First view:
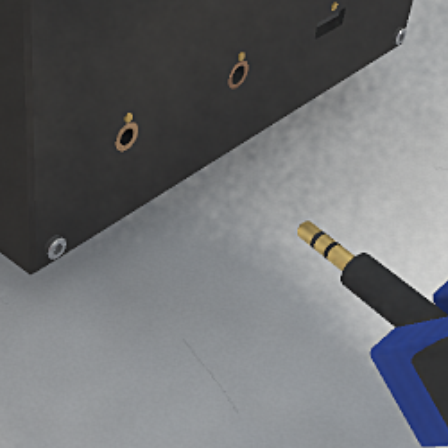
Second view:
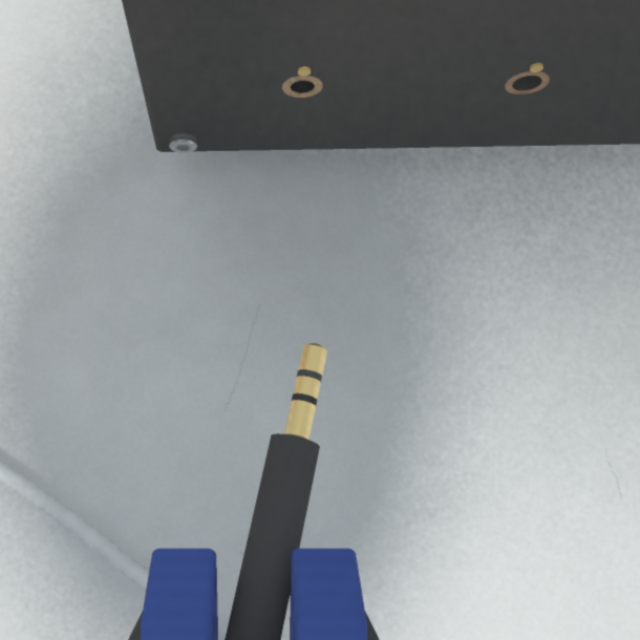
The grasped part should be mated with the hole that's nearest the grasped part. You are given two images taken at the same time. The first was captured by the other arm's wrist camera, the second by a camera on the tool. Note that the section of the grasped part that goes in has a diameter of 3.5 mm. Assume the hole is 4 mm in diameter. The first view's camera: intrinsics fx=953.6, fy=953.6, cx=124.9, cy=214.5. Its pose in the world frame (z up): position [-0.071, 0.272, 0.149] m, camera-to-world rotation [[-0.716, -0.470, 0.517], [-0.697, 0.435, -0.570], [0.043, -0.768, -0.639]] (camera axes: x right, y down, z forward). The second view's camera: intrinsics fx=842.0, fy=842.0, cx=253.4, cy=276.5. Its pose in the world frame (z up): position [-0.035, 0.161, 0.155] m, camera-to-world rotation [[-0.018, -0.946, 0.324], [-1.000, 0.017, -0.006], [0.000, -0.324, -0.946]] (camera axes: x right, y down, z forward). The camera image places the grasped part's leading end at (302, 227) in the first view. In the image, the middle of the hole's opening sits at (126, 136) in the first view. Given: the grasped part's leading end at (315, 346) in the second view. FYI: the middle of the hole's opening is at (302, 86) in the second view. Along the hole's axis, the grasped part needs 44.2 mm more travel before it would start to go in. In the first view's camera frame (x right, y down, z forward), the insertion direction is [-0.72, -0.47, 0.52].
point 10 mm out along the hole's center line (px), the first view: (162, 158)
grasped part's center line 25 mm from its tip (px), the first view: (402, 306)
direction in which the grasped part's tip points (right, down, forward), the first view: [-0.52, -0.50, 0.69]
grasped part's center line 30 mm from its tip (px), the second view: (269, 562)
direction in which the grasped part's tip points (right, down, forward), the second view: [0.23, -0.89, 0.38]
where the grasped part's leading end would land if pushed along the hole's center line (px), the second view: (304, 76)
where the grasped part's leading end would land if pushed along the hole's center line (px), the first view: (127, 124)
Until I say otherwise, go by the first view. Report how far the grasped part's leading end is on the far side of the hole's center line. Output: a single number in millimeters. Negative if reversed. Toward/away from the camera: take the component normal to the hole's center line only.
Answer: -2
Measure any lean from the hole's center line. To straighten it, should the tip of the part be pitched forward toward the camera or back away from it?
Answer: The tip should be pitched forward toward the camera.
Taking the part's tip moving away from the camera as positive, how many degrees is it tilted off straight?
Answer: 13°
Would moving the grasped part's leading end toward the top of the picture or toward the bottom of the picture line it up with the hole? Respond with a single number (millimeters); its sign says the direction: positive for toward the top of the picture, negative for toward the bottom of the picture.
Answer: -2
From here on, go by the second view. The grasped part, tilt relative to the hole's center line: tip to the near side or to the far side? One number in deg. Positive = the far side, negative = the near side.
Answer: 5
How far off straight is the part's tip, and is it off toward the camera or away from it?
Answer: 5°, away from the camera
